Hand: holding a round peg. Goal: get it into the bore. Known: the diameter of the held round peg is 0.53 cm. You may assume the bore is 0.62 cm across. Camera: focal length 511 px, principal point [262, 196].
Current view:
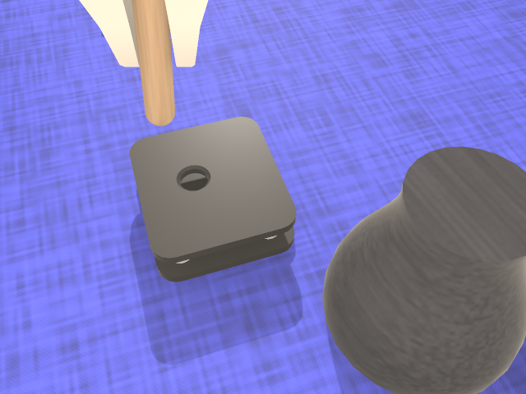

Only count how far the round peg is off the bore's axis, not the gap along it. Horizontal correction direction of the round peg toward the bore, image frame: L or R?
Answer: R

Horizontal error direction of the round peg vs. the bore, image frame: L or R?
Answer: L

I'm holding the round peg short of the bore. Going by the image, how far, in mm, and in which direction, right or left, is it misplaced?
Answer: 4.2 mm, left

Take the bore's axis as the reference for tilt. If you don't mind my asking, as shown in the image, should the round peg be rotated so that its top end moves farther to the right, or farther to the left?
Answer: Its top end should move 5.4° farther to the left.

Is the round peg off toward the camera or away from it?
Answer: toward

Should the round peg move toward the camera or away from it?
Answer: away

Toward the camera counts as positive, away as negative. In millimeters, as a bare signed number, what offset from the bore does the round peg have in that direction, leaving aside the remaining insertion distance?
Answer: 1.9

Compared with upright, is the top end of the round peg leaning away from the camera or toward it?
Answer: away

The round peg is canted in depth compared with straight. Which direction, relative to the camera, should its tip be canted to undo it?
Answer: Away from the camera

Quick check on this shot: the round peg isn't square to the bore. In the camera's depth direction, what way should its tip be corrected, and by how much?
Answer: Away from the camera, 3.1°
